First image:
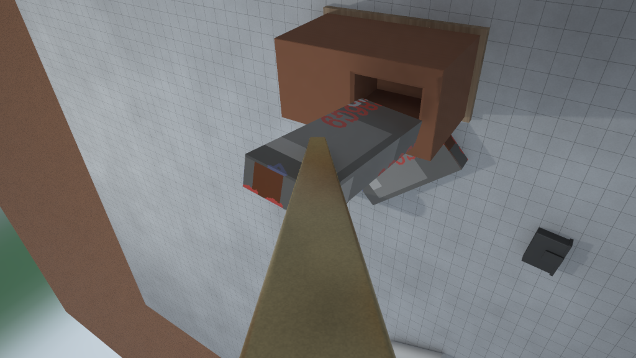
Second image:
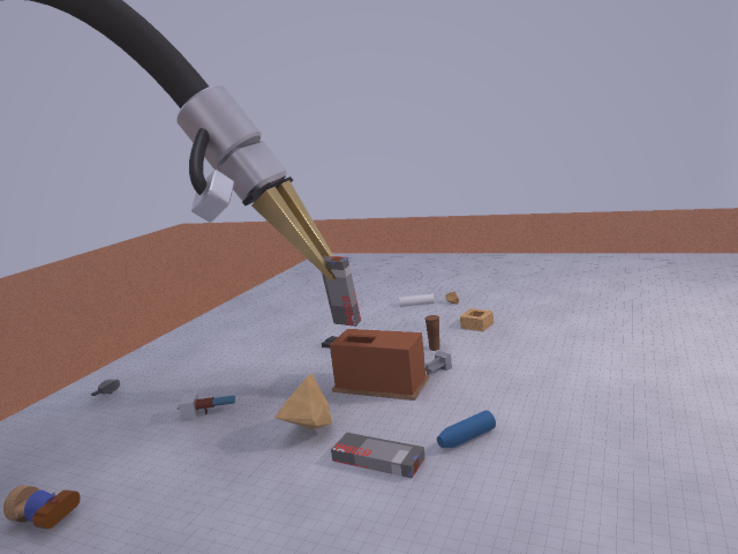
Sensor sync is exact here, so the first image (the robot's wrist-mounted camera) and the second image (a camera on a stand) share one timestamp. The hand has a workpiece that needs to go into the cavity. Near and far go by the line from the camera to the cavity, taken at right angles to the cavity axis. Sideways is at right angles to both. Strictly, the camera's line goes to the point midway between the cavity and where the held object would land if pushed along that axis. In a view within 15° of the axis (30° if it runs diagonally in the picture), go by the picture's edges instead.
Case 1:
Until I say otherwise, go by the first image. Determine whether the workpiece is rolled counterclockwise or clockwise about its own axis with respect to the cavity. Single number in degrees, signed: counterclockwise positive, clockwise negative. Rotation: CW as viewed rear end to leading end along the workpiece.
-7
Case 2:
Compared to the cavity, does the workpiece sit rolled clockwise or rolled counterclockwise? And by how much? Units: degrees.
7° clockwise
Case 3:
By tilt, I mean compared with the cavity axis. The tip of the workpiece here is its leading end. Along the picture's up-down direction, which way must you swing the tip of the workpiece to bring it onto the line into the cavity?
Upward
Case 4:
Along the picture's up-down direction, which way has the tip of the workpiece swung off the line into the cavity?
Downward
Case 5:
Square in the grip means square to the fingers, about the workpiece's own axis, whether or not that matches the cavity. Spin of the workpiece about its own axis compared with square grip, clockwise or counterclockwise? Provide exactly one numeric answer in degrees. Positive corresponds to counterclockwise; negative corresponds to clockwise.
-7
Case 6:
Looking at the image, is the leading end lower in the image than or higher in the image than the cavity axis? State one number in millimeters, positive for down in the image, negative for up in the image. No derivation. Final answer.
9
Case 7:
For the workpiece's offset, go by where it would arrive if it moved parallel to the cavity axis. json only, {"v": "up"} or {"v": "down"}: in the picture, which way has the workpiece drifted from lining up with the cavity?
{"v": "down"}
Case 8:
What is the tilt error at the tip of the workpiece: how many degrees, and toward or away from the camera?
8° away from the camera
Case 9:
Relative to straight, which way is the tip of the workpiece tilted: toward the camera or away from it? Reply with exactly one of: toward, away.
away
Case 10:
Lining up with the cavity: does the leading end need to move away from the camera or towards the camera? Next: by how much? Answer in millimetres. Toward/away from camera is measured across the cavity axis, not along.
7 mm away
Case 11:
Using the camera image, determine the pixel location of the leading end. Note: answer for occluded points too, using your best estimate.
(388, 121)
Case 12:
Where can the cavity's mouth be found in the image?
(384, 99)
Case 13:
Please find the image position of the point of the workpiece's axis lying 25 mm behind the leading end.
(364, 136)
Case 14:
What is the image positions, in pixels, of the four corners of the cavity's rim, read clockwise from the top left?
(353, 74), (421, 89), (417, 125), (352, 108)
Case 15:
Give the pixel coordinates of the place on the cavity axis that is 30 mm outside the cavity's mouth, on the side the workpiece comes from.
(356, 124)
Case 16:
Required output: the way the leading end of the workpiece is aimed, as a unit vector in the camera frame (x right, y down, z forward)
[0.54, -0.37, 0.76]
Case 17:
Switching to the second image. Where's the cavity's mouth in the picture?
(358, 338)
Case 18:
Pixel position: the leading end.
(347, 322)
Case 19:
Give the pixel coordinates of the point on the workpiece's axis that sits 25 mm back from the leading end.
(343, 304)
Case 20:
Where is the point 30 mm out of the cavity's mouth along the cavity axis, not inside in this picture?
(355, 315)
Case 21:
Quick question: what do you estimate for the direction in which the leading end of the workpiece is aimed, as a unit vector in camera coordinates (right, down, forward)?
[0.18, 0.89, 0.42]
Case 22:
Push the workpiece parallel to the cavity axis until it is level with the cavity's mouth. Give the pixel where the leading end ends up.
(349, 338)
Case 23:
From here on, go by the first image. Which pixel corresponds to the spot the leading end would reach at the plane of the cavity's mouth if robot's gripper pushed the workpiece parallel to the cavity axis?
(405, 104)
